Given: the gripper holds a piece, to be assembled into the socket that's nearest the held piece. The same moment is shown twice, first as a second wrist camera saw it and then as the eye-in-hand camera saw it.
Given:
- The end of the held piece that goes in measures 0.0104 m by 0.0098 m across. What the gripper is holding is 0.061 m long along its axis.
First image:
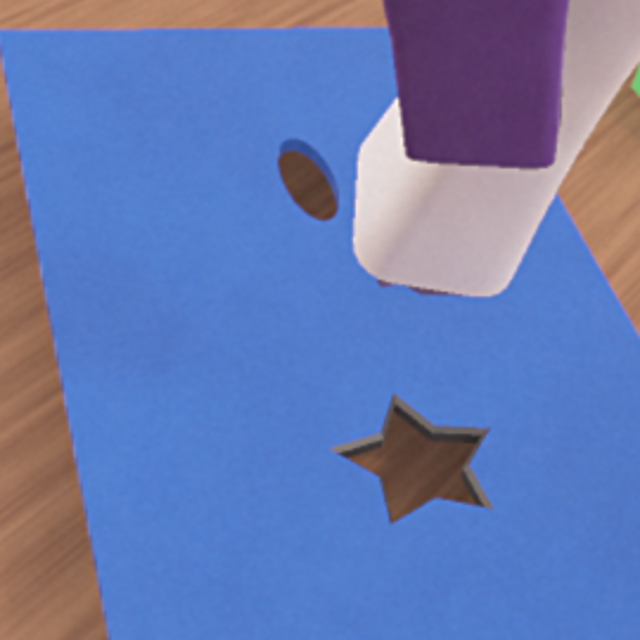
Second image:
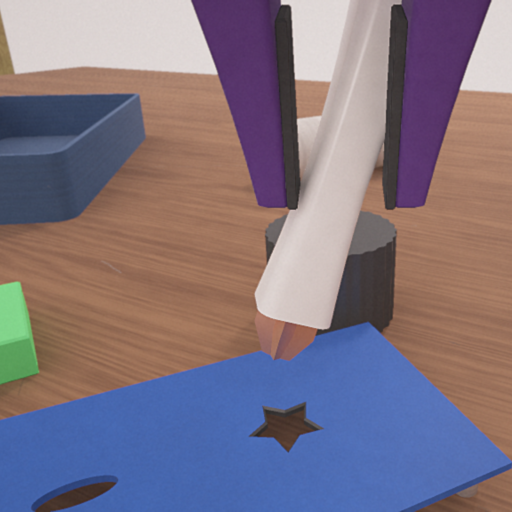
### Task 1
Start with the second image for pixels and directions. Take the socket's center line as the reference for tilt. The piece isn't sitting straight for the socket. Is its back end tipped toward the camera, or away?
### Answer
Away
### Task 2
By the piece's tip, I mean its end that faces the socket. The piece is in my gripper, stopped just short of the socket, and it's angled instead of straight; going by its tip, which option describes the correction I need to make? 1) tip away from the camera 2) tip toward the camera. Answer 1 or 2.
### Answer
1
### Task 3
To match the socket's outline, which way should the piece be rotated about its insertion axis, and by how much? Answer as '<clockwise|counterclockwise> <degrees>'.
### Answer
counterclockwise 15
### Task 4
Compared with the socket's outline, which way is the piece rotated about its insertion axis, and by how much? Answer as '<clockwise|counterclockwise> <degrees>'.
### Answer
clockwise 15
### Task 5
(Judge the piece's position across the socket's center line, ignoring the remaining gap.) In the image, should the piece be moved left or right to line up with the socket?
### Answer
Right
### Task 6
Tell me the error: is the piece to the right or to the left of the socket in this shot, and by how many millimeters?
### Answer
To the left, 1 millimeter
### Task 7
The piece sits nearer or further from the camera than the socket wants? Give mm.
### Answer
Nearer, 5 mm.
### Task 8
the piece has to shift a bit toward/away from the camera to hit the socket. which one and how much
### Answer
away, 5 mm
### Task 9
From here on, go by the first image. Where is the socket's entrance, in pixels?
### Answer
[419, 459]
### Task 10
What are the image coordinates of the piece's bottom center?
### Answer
[401, 266]
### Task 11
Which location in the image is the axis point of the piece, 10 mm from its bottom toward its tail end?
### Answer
[441, 202]
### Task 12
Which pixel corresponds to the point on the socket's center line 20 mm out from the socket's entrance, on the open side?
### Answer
[468, 283]
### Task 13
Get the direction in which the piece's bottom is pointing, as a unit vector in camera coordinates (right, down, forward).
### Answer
[-0.33, 0.48, 0.81]
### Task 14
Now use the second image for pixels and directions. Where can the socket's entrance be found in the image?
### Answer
[286, 424]
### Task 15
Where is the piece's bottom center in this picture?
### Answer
[276, 354]
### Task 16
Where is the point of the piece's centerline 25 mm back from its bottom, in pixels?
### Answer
[322, 218]
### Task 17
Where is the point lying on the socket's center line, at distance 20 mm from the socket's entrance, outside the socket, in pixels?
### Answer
[281, 337]
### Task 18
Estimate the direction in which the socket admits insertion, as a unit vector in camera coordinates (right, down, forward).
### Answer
[0.00, 0.91, 0.41]
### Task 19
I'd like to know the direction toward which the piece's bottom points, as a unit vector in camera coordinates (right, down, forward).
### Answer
[-0.32, 0.92, 0.23]
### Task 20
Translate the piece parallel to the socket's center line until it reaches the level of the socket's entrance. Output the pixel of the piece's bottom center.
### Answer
[281, 443]
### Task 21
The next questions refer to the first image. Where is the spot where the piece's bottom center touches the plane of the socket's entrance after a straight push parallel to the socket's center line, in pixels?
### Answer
[360, 442]
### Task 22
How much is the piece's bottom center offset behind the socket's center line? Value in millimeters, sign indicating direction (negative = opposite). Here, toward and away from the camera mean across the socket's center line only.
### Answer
0
